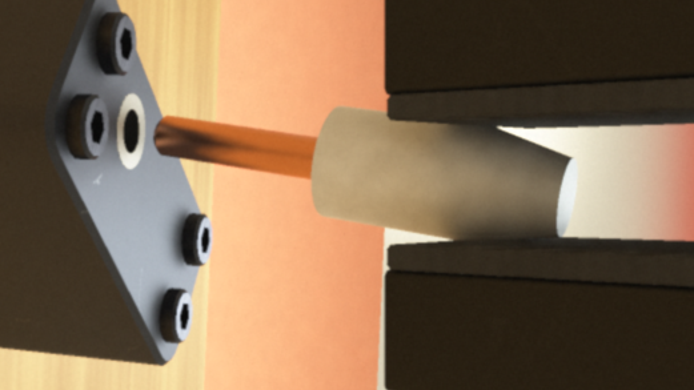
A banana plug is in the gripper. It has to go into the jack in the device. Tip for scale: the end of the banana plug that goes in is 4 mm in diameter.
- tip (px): (160, 134)
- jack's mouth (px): (131, 131)
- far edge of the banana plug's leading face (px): (166, 135)
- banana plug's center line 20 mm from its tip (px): (354, 164)
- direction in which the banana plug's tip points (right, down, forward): [-0.85, -0.15, 0.51]
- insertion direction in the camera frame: [-0.92, -0.05, 0.40]
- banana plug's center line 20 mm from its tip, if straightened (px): (364, 141)
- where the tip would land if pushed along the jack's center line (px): (147, 134)
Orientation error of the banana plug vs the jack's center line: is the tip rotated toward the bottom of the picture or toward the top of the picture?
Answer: up
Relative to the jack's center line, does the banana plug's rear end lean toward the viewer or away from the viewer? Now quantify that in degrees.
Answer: 8° toward
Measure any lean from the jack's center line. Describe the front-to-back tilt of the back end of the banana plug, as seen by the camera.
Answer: Leaning toward the camera
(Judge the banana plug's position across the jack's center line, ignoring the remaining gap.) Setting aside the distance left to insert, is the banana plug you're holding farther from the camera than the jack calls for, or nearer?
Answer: Farther
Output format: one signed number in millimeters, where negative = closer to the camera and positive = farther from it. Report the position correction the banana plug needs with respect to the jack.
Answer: -4
